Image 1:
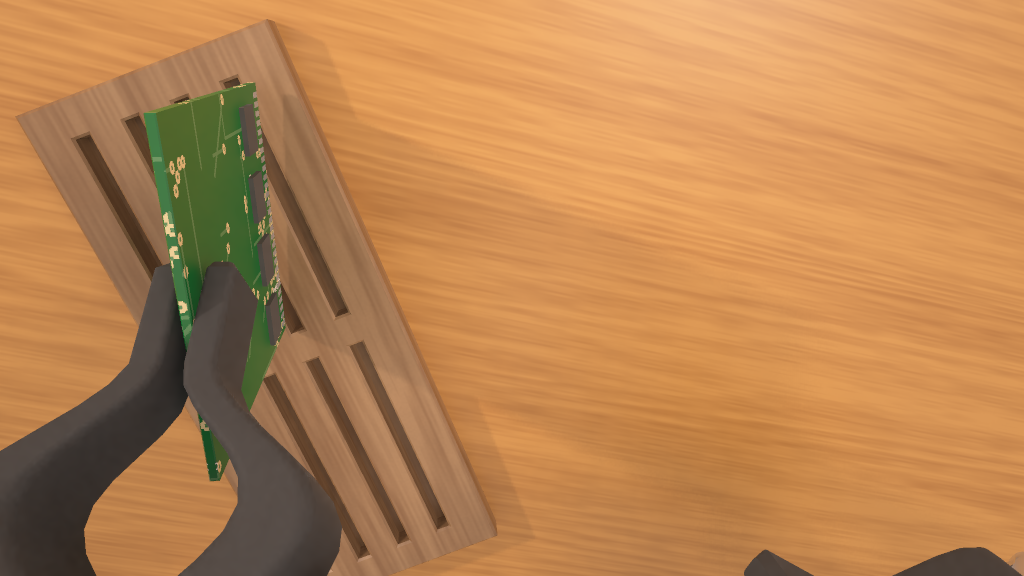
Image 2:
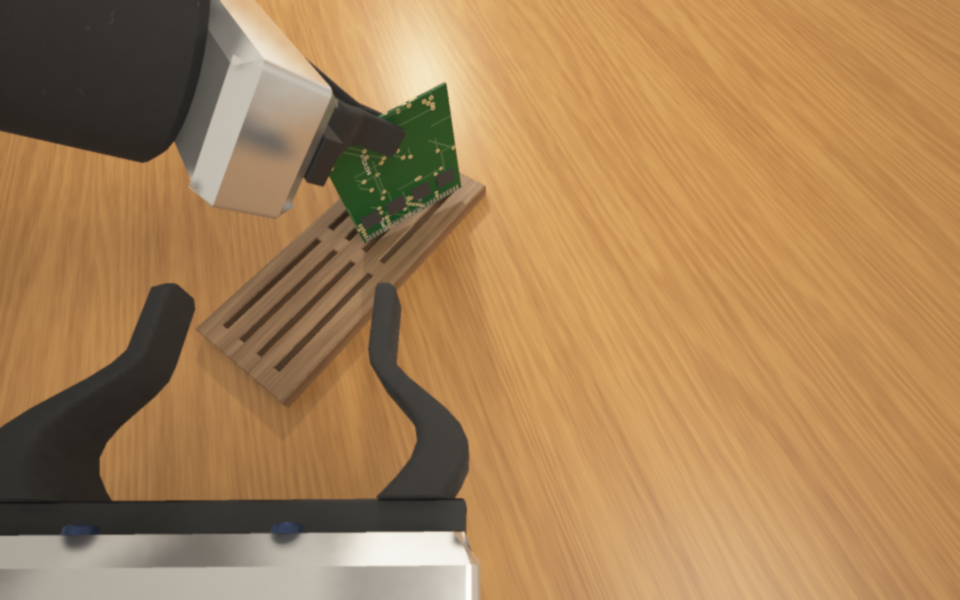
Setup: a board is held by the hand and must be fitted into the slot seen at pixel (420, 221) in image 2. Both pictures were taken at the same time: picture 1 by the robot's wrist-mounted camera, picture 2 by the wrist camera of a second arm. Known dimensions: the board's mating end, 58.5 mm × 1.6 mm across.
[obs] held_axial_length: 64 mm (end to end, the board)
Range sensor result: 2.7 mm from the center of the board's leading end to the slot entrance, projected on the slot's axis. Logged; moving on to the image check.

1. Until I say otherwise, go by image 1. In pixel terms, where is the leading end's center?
(268, 212)

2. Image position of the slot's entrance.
(288, 204)

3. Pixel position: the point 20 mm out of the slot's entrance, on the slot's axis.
(268, 222)

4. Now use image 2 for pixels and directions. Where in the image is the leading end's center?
(413, 213)

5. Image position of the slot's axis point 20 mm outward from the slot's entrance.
(414, 195)

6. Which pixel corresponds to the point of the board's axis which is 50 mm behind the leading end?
(391, 142)

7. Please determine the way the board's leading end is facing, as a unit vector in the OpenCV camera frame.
[0.06, 0.43, 0.90]

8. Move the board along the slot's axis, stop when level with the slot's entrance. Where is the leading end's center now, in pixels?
(414, 217)

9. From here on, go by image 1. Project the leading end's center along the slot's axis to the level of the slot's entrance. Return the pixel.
(270, 210)

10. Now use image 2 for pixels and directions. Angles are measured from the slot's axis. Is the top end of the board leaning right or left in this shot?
Left.

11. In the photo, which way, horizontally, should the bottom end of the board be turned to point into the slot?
Left

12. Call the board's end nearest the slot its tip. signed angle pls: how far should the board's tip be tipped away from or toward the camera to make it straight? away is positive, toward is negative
-3.1°

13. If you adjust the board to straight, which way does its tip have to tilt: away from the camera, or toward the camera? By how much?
Toward the camera, 3.1 degrees

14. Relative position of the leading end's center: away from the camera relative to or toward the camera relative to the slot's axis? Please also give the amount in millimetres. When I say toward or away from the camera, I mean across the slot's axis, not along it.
away, 3.7 mm

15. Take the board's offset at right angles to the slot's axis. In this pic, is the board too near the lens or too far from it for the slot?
Too far

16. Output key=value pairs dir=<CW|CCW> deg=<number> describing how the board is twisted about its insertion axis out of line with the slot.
dir=CW deg=19.5

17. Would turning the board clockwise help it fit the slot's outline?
No.

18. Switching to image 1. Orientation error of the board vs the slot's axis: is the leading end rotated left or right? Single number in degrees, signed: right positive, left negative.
-2.4

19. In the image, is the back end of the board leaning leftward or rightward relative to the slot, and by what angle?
Rightward, 2.4°
